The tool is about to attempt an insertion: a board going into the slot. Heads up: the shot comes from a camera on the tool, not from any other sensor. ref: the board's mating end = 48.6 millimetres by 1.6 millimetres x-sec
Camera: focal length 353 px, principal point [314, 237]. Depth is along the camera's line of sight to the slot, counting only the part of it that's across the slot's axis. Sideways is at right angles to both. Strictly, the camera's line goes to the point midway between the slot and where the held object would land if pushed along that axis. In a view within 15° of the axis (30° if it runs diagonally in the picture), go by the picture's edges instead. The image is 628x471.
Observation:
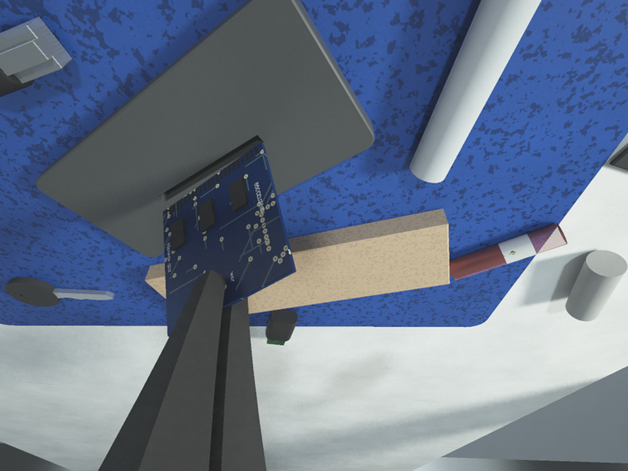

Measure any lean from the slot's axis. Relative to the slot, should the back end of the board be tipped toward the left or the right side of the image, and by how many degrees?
Toward the left side, 17 degrees
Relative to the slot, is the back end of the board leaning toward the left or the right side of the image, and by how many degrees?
Toward the right side, 17 degrees
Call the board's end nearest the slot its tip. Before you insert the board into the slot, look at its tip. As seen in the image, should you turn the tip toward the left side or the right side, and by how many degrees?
The right side, 17 degrees
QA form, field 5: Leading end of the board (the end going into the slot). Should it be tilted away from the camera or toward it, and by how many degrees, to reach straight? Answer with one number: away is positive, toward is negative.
2°
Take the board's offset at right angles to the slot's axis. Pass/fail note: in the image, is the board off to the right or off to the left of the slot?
Off to the right
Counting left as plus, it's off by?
-2.0 mm
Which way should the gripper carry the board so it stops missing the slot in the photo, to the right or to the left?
It should carry it to the left.
